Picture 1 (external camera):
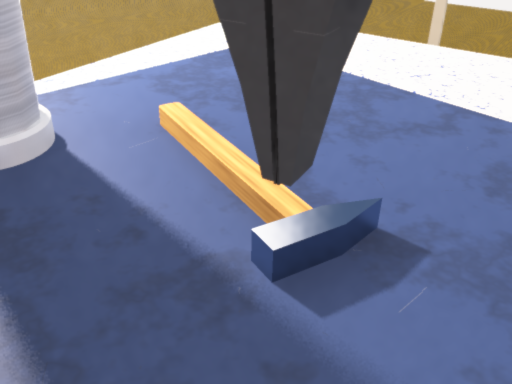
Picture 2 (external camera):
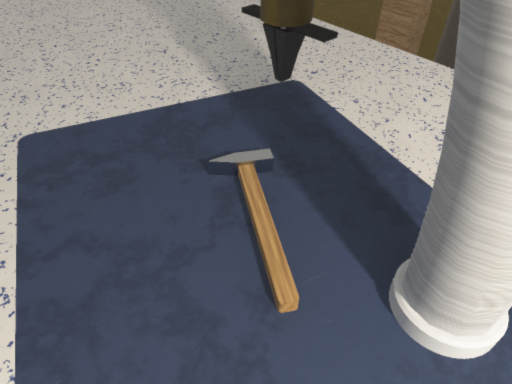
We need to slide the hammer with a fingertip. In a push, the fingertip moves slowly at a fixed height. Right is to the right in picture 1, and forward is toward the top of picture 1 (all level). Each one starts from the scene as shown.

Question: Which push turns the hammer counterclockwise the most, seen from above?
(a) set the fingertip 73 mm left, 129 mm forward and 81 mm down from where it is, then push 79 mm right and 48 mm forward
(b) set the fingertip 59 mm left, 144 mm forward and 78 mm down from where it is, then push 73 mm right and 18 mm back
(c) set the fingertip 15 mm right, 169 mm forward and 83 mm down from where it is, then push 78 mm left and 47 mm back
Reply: (c)

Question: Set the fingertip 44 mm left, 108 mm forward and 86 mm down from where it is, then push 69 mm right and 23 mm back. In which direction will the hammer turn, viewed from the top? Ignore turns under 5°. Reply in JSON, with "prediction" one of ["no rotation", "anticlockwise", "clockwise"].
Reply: {"prediction": "clockwise"}

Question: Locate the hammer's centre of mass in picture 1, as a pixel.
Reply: (297, 224)
